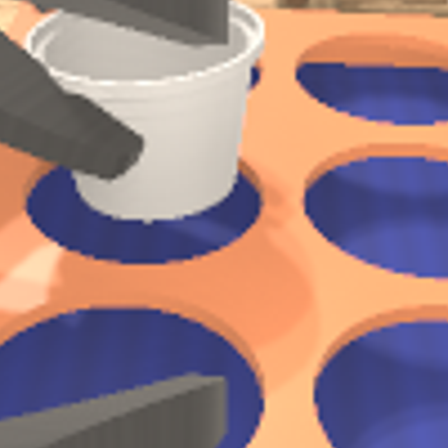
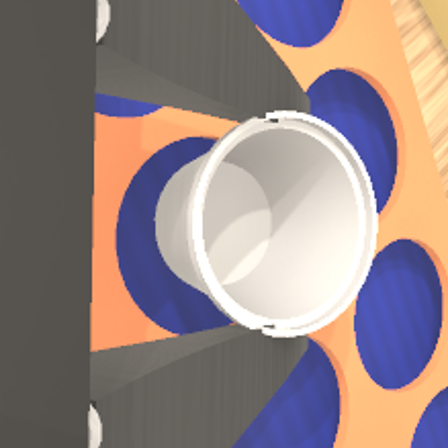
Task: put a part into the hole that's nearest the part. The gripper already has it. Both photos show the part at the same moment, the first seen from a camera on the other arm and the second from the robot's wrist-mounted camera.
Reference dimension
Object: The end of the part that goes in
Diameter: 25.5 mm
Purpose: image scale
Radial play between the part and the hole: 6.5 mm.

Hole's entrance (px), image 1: [144, 191]
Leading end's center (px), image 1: [157, 178]
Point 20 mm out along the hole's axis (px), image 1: [144, 81]
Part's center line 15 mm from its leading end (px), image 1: [150, 95]
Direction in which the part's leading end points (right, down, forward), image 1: [0.04, 0.86, 0.50]
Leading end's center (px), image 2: [217, 223]
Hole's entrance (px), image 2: [209, 236]
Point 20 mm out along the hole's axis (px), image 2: [276, 239]
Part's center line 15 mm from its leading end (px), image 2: [259, 223]
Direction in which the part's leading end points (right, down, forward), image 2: [-0.60, 0.02, 0.80]
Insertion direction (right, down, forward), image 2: [-0.67, 0.01, 0.74]
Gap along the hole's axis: 1 mm
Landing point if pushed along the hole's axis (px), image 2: [213, 223]
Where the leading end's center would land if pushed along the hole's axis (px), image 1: [157, 185]
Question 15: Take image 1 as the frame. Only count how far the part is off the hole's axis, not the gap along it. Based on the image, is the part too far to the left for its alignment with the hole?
No
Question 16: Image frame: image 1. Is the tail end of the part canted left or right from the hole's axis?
Left
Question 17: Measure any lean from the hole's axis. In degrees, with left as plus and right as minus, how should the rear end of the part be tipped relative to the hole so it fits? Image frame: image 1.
-5°
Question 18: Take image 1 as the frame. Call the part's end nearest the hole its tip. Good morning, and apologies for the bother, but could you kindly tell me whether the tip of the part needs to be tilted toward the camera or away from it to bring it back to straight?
Away
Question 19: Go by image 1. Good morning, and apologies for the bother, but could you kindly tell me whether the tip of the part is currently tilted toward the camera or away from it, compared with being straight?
Toward
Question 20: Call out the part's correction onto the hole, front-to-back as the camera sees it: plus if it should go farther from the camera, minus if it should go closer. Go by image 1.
-2 mm
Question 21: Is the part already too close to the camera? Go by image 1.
No
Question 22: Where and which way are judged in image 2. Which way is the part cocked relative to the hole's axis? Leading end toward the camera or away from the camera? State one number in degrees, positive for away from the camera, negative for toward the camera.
6
